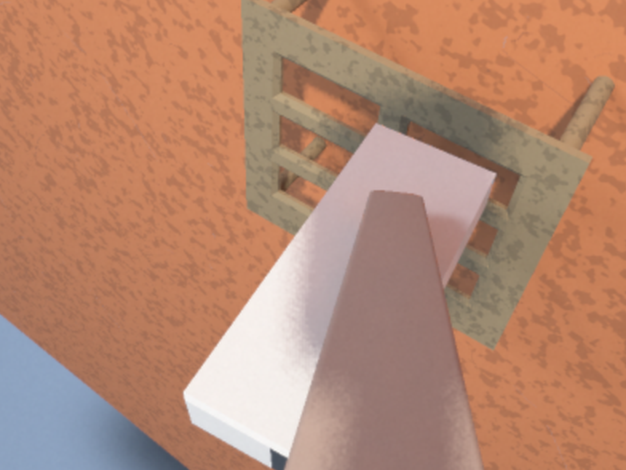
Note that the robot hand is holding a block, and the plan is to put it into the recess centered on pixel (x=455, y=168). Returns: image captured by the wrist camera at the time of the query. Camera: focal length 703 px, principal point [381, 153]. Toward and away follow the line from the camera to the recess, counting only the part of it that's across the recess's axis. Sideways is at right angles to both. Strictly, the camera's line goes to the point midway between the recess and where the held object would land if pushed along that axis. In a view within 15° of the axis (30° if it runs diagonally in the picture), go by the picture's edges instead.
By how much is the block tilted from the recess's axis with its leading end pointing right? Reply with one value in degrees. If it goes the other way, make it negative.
-5

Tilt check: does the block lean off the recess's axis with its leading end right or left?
Left

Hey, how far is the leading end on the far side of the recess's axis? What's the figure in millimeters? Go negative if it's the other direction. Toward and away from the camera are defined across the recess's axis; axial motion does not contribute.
-11.6

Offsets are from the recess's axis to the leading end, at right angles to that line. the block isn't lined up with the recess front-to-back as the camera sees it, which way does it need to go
back, away from the camera

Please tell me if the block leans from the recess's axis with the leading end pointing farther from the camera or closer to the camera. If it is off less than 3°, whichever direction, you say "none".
none

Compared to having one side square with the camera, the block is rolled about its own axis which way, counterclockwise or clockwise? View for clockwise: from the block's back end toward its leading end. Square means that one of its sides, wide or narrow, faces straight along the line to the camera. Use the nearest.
Counterclockwise

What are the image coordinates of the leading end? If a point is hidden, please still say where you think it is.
[432, 162]

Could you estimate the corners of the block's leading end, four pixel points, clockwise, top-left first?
[380, 124], [493, 172], [484, 200], [376, 153]

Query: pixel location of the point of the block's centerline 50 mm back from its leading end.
[311, 364]

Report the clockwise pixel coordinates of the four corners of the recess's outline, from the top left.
[406, 123], [518, 179], [504, 213], [399, 158]

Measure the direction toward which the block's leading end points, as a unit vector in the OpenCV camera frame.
[0.44, -0.65, 0.62]

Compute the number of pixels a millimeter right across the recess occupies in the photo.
4.4

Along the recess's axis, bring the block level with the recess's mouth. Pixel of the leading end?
[459, 127]

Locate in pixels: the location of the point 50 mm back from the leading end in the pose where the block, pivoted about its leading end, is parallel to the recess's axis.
[292, 347]
